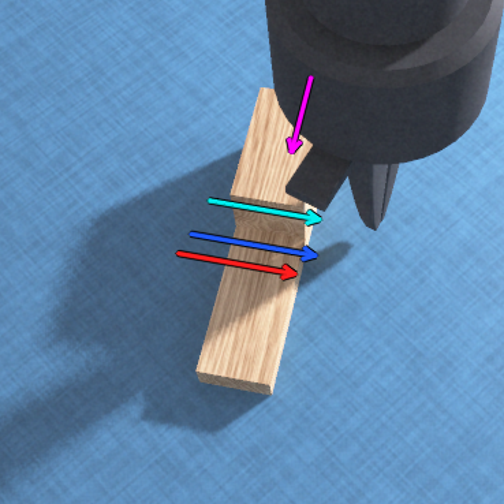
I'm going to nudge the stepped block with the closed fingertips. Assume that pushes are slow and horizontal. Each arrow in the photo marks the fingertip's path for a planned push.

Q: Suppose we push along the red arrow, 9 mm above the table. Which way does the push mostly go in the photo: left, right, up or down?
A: right

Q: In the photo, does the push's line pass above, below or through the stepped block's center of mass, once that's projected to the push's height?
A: Below it

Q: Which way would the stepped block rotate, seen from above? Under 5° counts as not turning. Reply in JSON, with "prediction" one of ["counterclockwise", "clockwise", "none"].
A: {"prediction": "counterclockwise"}
